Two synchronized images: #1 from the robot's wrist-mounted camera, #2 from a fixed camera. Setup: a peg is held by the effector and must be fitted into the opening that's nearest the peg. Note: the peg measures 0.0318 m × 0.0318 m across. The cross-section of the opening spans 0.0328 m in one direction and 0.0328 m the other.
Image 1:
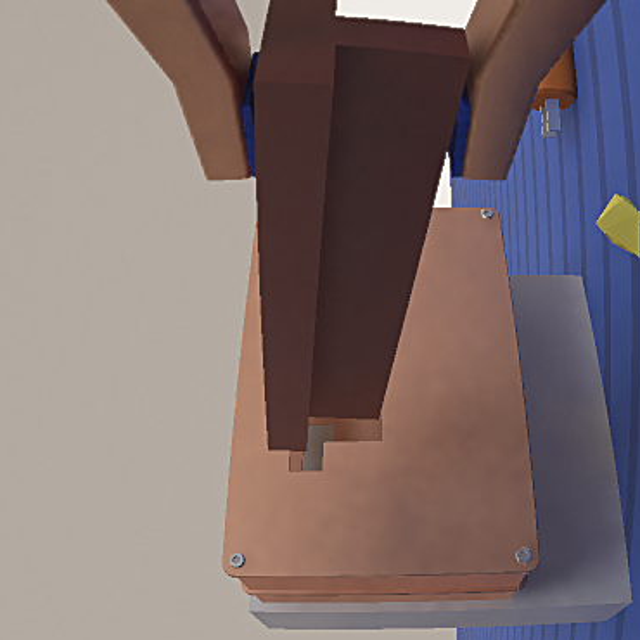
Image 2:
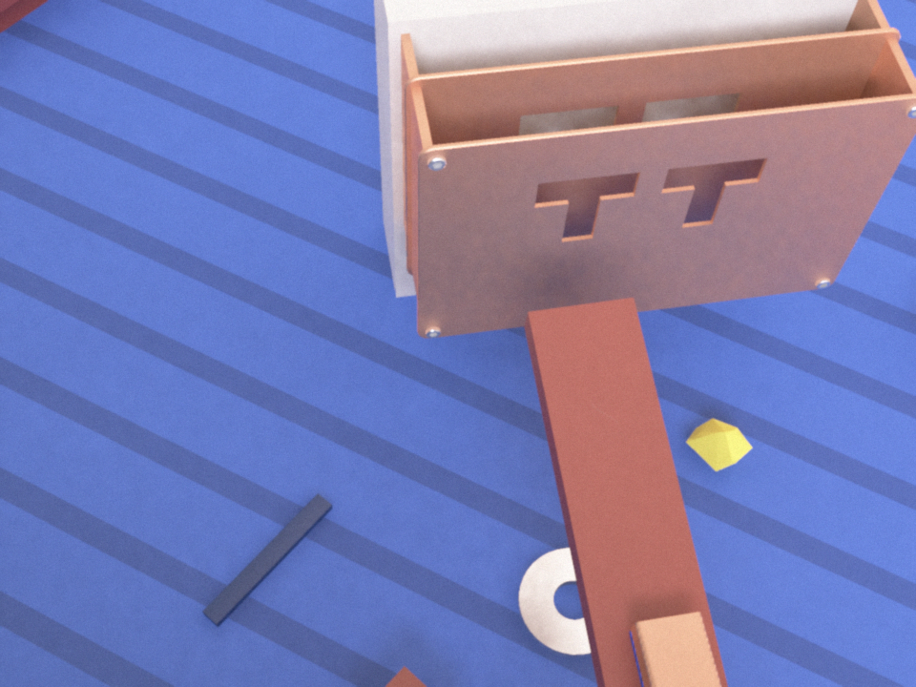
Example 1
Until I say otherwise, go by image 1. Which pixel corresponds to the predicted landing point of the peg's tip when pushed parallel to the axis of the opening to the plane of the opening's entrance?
[339, 460]
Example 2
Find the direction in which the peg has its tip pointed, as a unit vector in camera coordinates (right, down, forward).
[-0.09, 0.40, 0.91]
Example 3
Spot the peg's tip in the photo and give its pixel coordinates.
[324, 403]
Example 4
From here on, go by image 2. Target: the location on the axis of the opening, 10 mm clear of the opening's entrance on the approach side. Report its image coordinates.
[589, 234]
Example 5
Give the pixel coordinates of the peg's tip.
[573, 325]
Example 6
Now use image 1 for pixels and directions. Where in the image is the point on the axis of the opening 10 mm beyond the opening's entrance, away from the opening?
[332, 415]
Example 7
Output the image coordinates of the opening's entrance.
[335, 428]
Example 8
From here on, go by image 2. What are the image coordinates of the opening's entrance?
[583, 210]
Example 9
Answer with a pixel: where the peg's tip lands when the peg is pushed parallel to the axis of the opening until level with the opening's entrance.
[545, 216]
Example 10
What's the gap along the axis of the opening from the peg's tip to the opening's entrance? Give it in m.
0.0417 m
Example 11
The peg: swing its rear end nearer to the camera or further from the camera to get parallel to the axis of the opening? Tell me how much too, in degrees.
9° nearer
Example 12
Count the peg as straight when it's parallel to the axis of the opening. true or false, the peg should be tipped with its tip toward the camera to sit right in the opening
false
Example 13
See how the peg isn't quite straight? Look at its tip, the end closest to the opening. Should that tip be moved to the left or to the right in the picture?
Left
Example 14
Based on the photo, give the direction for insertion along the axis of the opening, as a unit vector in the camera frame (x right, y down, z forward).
[-0.17, -0.85, 0.50]
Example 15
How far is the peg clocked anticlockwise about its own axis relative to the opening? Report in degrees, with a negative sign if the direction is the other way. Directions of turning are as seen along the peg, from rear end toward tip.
0
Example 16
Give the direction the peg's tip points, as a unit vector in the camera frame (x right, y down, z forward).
[-0.17, -0.92, 0.35]
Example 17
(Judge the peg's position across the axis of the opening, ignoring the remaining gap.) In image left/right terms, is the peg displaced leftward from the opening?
Yes
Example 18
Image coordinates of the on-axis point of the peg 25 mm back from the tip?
[590, 401]
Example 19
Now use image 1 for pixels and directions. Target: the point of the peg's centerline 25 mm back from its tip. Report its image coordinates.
[329, 357]
